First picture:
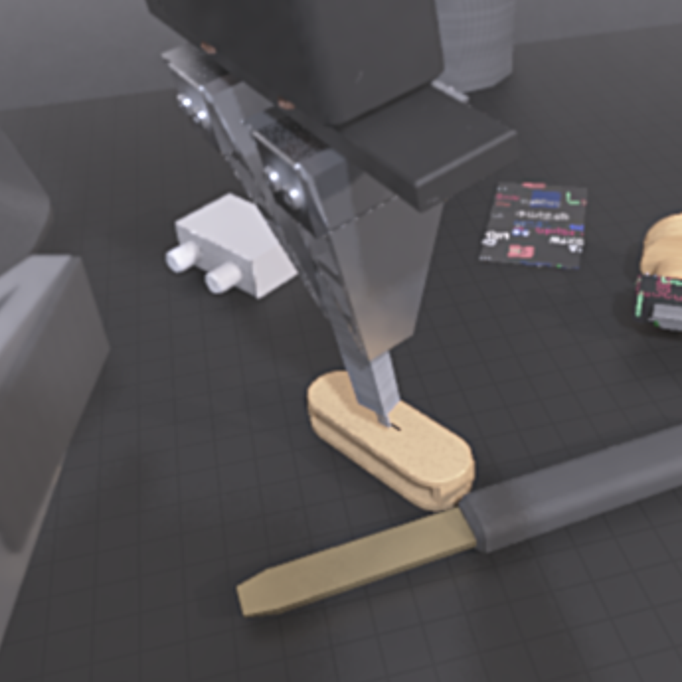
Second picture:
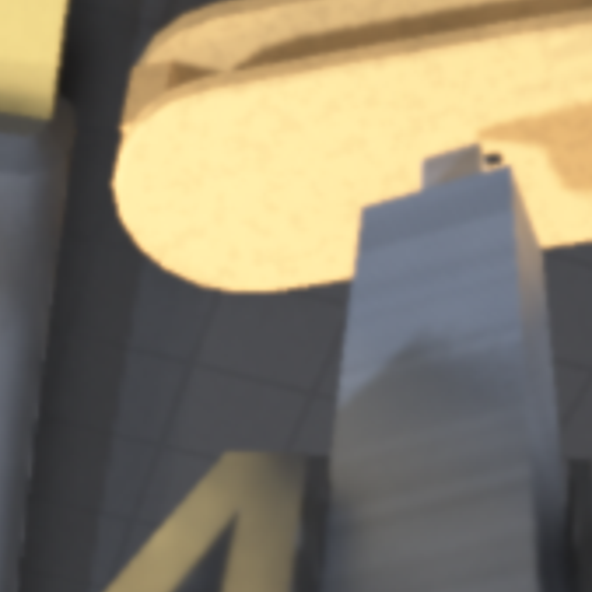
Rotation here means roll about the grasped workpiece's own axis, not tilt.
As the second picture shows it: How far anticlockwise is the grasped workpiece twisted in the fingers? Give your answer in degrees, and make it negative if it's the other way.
19
